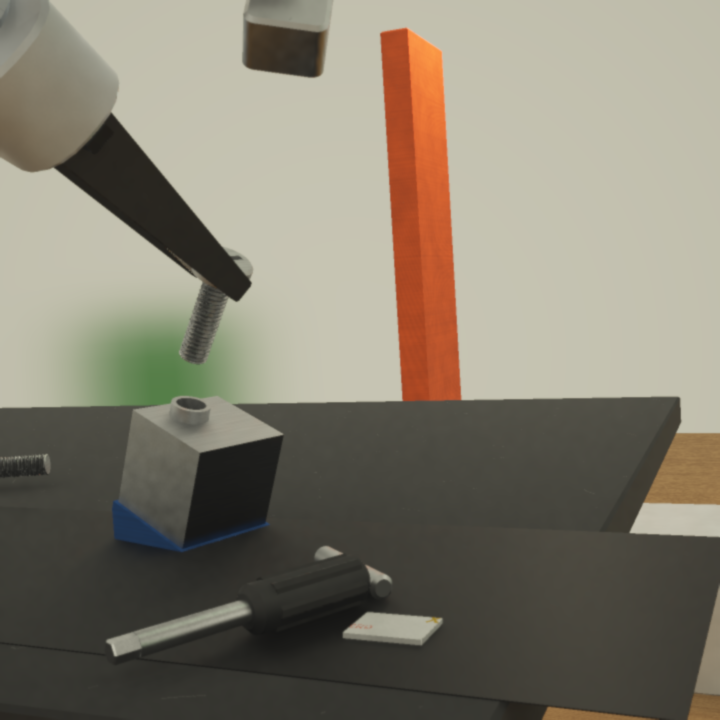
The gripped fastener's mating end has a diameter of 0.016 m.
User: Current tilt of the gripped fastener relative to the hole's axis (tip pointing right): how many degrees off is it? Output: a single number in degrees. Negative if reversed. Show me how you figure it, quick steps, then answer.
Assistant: Tip at [192, 356]
30 mm back along its center line: [208, 309]
If it were straight, that would be at [202, 304]
The difference has a component of 7.5 px right
At about 1.91 px/mm, that's 7.5 / 1.91 = 3.9 mm
Its rear end leans asin(3.9 / 30) = 7° that way, so its tip points left
=> -7

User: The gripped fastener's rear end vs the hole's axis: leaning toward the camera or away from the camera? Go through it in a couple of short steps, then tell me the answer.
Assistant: Tip at [192, 356]
30 mm back along its center line: [208, 309]
If it were straight, that would be at [202, 304]
The difference has a component of 3.0 px toward the camera
At about 0.53 px/mm, that's 3.0 / 0.53 = 5.7 mm
Its rear end leans asin(5.7 / 30) = 11° that way, so its tip points away from the camera
=> toward

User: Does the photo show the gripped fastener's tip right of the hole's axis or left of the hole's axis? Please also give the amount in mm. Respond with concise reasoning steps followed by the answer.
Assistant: Tip at [192, 356], hole at [191, 403]
Gap along the axis ≈ 27.9 mm
Pushed straight in, it lands at [184, 404]
Its miss has a component of 6.6 px left
Scale that way ≈ 1.84 px/mm
Offset = 6.6 / 1.84 = 3.6 mm
=> left, 3.6 mm

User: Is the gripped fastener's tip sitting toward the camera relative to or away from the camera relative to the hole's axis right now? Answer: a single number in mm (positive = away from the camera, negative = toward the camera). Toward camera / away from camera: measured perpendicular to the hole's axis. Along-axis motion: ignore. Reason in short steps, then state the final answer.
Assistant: Tip at [192, 356], hole at [191, 403]
Gap along the axis ≈ 27.9 mm
Pushed straight in, it lands at [184, 404]
Its miss has a component of 1.4 px toward the camera
Scale that way ≈ 0.68 px/mm
Offset = 1.4 / 0.68 = 2.1 mm
=> -2.1
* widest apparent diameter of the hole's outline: 31 px
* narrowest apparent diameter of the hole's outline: 11 px
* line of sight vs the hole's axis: 68 degrees
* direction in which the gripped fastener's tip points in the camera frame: [-0.35, 0.82, 0.45]
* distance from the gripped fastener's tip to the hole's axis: 4.1 mm
